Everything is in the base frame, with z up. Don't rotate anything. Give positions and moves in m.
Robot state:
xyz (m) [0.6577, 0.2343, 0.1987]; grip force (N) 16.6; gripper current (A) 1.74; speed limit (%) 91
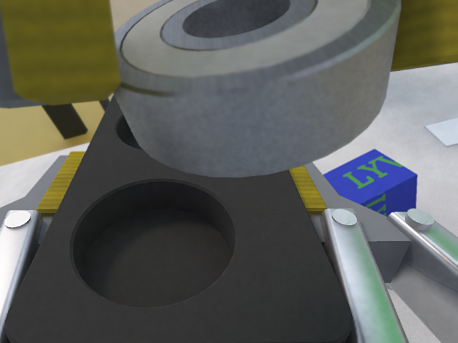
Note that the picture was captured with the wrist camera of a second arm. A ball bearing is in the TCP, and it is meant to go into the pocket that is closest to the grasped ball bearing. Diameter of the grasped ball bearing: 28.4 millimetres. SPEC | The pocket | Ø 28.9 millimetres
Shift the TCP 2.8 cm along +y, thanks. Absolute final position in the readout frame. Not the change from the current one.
[0.6577, 0.2623, 0.1987]
